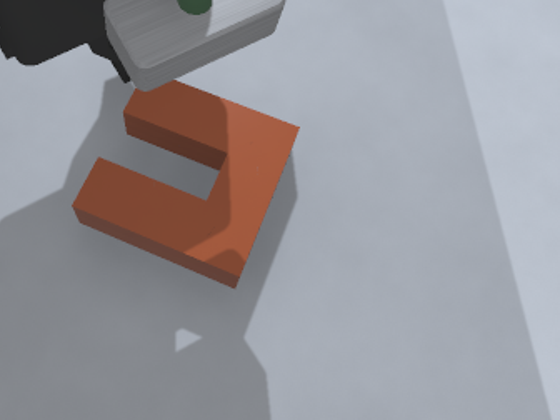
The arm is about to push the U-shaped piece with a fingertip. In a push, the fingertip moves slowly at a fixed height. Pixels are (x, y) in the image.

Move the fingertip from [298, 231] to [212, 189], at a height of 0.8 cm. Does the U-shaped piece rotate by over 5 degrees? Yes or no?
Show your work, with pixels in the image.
In the image, it goes mostly left.
The center of mass is at [196, 178].
The push's line passes through the center of mass.
Pushing left, through the center of mass, slides it with almost no turn.
Answer: No
